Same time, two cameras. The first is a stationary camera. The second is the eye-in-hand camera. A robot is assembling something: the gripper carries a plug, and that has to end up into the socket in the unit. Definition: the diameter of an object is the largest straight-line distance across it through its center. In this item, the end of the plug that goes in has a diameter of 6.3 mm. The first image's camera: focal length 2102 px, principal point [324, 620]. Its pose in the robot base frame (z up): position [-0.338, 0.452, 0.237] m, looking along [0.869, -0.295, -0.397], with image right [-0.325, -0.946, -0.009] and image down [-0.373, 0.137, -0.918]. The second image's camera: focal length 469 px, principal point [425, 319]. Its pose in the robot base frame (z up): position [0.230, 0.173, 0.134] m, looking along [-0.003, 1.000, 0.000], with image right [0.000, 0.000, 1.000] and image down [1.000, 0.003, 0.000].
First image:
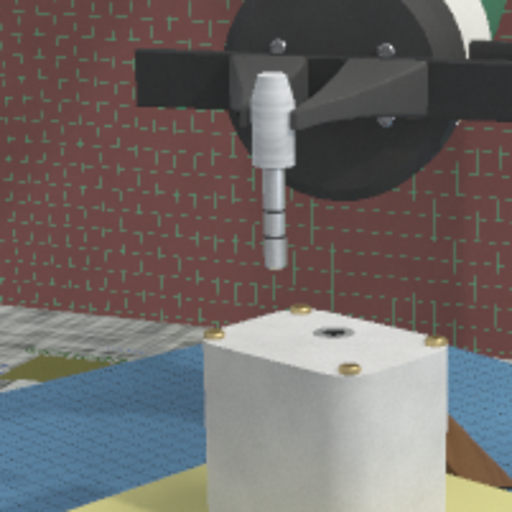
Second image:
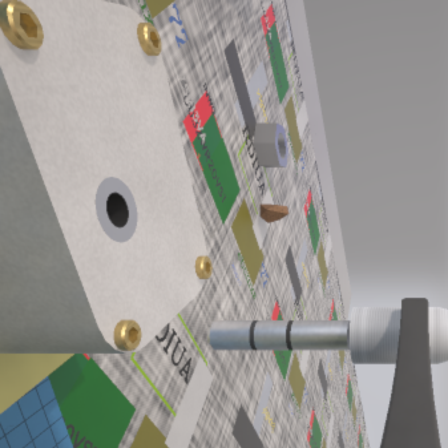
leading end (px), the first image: [275, 268]
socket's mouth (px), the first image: [334, 332]
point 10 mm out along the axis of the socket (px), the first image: [333, 298]
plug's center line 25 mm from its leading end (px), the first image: [273, 181]
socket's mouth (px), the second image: [117, 210]
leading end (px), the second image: [212, 335]
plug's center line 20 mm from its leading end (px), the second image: [306, 335]
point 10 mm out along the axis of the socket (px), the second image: [169, 210]
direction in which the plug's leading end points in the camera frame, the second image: [-1.00, 0.00, 0.00]
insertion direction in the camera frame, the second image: [-1.00, 0.00, 0.00]
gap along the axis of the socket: 13.8 mm
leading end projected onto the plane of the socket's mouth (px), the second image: [146, 335]
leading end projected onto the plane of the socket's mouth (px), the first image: [276, 314]
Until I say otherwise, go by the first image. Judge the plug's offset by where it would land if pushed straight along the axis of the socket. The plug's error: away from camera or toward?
Away from the camera.
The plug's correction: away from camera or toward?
Toward the camera.
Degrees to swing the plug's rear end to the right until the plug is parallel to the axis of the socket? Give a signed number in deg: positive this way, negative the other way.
0
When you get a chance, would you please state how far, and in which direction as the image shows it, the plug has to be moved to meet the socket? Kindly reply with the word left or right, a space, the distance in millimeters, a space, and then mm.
right 16.5 mm
